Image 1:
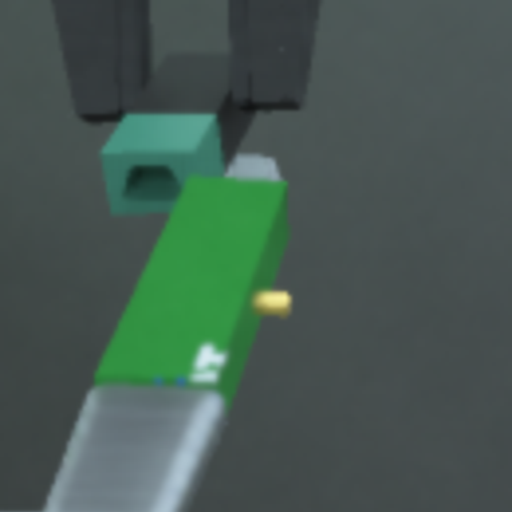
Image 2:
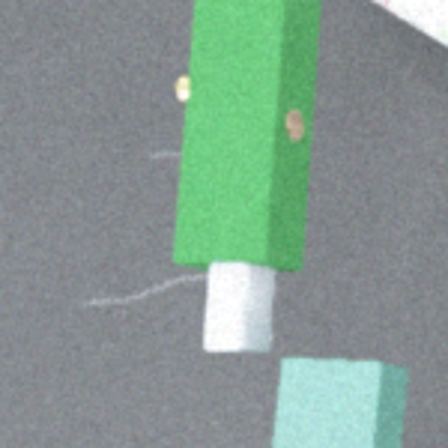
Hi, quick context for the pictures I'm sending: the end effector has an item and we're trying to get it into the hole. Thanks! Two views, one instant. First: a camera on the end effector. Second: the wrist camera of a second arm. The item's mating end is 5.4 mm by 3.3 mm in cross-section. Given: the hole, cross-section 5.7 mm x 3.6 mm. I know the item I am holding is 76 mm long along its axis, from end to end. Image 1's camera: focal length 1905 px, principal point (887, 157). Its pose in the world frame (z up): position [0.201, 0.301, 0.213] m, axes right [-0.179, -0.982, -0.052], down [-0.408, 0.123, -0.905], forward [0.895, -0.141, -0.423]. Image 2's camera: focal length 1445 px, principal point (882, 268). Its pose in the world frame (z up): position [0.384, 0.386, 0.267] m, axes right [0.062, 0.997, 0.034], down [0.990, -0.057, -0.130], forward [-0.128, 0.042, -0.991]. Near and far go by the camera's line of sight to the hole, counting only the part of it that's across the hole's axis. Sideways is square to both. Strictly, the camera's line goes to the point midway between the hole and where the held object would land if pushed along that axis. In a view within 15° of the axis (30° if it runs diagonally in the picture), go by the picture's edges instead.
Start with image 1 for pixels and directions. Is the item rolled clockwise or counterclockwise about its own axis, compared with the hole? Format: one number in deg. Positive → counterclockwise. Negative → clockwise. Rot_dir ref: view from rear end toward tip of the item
-6
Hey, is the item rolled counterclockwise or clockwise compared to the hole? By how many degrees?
clockwise, 6 degrees
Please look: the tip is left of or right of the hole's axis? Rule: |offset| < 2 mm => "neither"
right
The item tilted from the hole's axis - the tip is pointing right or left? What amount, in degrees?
left, 2 degrees
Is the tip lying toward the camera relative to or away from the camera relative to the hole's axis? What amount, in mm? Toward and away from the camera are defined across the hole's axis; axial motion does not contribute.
toward, 6.3 mm
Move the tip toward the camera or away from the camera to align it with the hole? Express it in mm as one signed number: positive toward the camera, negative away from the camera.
-6.3
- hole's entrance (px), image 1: (152, 183)
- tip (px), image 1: (254, 171)
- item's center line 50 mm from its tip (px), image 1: (124, 490)
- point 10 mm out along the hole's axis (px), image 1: (121, 234)
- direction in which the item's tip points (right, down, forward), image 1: [-0.11, -0.44, 0.89]
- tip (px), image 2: (232, 351)
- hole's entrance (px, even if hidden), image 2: (347, 363)
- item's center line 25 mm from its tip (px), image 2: (253, 72)
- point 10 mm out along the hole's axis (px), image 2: (359, 250)
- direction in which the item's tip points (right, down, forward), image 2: [-0.01, 0.99, -0.16]
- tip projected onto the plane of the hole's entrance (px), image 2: (231, 357)
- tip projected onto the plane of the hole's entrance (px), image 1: (255, 168)
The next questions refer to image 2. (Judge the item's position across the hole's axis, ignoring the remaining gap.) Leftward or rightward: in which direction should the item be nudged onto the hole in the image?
Rightward
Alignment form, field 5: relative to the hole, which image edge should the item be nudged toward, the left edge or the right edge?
Right edge
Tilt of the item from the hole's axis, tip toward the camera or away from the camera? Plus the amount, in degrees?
toward, 1 degree
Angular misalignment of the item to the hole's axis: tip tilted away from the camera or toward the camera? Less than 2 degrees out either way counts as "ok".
ok
